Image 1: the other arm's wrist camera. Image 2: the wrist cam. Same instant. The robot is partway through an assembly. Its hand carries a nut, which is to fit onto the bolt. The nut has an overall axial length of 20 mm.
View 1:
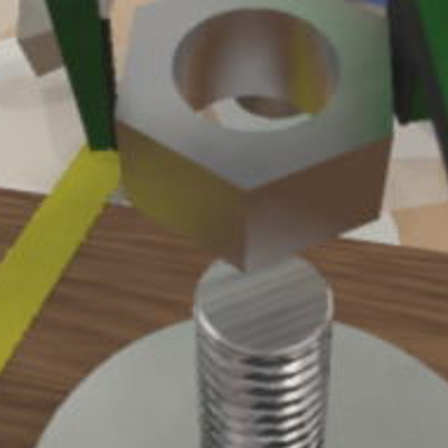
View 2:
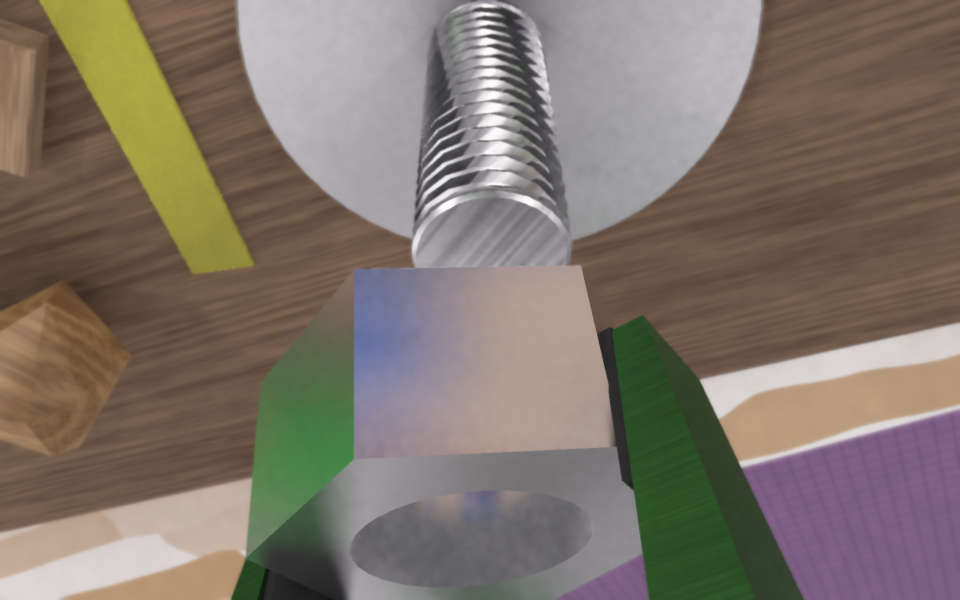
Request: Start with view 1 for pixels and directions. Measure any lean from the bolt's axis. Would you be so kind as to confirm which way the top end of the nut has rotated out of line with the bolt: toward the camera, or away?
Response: Toward

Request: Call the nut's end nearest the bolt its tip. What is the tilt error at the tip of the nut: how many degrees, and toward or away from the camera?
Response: 9.8° away from the camera

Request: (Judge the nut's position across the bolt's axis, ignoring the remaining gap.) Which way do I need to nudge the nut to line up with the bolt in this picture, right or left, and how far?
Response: Right, 1.8 mm

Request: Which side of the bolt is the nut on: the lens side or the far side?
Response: the far side

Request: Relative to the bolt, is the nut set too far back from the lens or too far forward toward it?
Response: Too far back from the lens, 6.4 mm.
